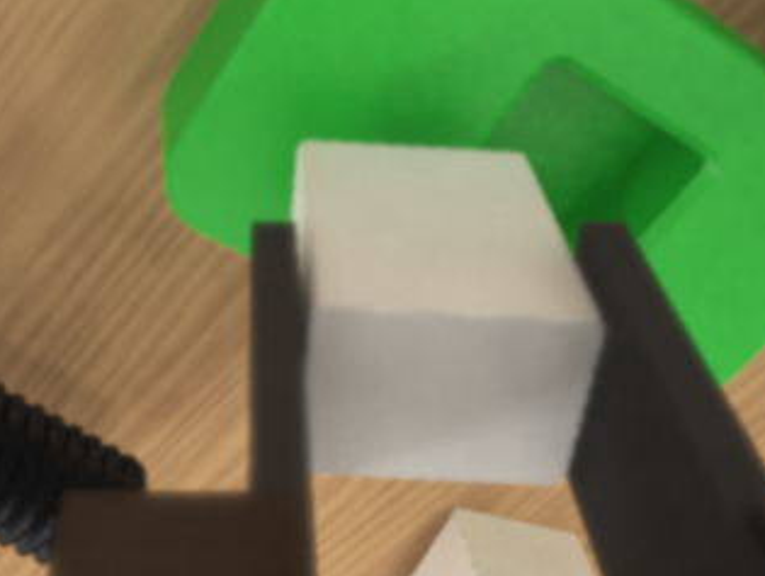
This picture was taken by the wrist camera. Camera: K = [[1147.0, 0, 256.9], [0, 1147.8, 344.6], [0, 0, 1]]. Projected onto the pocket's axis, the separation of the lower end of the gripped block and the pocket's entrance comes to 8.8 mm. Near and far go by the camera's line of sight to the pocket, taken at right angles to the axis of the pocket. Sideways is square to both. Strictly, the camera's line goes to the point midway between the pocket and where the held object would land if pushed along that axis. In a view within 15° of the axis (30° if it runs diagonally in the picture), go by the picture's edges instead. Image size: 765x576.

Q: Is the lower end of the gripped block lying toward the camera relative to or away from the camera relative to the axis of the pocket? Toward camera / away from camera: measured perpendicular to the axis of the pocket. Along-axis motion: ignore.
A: toward
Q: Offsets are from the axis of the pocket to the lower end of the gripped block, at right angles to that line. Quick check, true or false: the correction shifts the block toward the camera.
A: False
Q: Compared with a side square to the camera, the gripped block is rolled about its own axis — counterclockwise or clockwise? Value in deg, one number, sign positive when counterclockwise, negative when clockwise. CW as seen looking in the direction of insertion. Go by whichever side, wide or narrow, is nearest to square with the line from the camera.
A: -19
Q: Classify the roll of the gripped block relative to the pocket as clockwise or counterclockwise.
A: counterclockwise
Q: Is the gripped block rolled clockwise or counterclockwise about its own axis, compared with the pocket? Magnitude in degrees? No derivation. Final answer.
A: counterclockwise, 29°
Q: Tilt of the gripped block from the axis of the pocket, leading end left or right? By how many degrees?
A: right, 2°
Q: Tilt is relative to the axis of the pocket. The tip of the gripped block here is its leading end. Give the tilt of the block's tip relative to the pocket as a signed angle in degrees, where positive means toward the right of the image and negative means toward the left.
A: +2°
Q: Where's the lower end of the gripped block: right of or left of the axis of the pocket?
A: left
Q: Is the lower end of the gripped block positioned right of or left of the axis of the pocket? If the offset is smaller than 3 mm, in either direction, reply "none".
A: left
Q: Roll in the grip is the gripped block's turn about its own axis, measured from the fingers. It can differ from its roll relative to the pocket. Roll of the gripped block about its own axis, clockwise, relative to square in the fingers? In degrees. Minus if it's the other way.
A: +3
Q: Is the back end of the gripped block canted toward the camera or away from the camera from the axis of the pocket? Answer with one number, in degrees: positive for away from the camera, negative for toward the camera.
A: -6
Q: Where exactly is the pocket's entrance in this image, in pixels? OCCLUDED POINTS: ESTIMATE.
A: (583, 179)
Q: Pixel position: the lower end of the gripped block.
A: (402, 221)
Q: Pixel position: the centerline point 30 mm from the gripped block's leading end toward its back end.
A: (438, 373)
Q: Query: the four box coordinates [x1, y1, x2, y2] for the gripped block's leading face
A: [286, 139, 528, 295]
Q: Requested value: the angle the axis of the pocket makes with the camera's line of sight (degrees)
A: 35°
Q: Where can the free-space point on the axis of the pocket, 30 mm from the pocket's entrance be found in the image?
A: (676, 327)
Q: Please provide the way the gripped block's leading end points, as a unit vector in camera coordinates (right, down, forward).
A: [0.00, -0.55, 0.83]
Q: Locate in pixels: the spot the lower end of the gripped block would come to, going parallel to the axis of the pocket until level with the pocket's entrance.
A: (389, 182)
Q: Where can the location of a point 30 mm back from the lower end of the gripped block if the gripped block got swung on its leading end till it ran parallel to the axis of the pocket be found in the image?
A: (463, 390)
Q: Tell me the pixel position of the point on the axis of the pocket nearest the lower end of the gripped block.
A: (606, 217)
